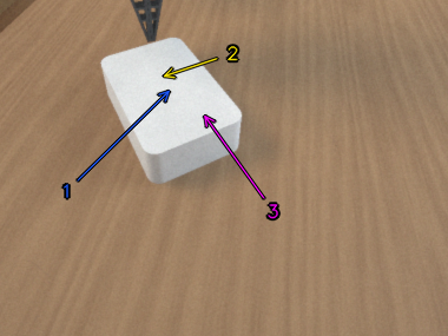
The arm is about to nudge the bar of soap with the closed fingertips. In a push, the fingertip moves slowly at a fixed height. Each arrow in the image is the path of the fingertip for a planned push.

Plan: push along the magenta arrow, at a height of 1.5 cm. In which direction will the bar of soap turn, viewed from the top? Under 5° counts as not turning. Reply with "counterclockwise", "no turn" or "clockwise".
counterclockwise
